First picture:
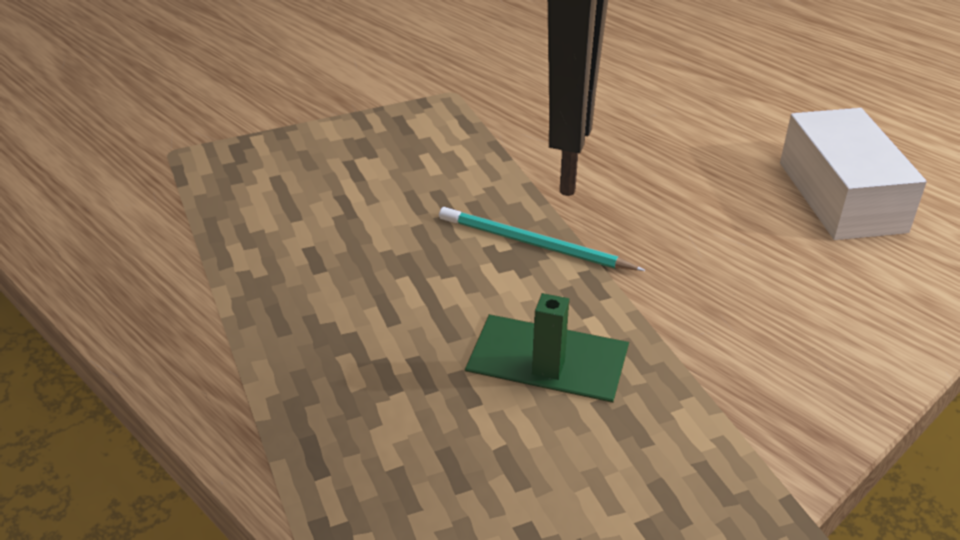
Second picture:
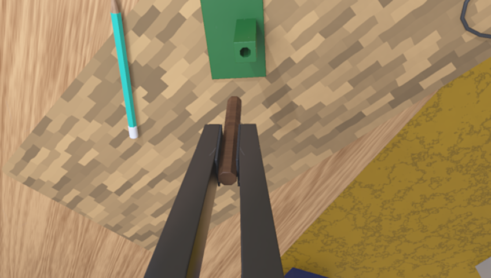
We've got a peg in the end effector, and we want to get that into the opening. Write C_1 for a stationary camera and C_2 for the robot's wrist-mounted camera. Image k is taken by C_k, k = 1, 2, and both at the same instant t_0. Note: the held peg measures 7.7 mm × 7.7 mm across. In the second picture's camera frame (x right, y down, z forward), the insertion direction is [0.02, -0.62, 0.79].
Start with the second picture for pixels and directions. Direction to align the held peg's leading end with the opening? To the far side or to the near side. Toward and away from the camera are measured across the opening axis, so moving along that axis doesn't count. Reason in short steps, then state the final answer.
The second picture: tip at (234, 102), opening at (245, 52)
The first picture: tip at (567, 191), opening at (552, 304)
Let g be the gap along the axis, d the offset away from the second picture's camera, and s the offset to the right in the second picture
s ≈ -4.1 mm
In the second picture it looks 26.9 mm out along the axis: 0.41 g + 0.91 d + 0.02 s = 26.9
In the first picture it looks 57.4 mm out along the axis: 0.76 g + 0.23 d - 0.61 s = 57.4
Solving: g = 73.3 mm, d = -3.4 mm
Answer: Far side
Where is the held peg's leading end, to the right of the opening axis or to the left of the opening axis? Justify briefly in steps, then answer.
Tip at (234, 102), opening at (245, 52)
Gap along the axis ≈ 73.5 mm
Pushed straight in, it lands at (240, 48)
Its miss has a component of 5.7 px left
Scale that way ≈ 1.37 px/mm
Offset = 5.7 / 1.37 = 4.2 mm
Answer: Left
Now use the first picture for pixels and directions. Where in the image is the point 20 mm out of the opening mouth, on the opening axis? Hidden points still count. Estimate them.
(553, 276)
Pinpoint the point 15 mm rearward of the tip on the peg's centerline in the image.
(569, 167)
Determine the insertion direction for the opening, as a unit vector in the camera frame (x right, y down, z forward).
[0.00, 0.78, 0.63]
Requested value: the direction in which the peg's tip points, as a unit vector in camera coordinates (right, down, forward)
[0.00, 0.78, 0.63]
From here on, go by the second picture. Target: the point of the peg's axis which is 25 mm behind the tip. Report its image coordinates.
(232, 128)
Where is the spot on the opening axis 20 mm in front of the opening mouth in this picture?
(244, 64)
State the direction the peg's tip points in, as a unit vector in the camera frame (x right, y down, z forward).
[0.02, -0.62, 0.79]
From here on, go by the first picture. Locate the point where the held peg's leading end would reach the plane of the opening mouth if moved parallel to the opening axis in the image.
(560, 301)
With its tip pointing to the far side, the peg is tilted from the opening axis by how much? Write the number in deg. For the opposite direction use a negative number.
0
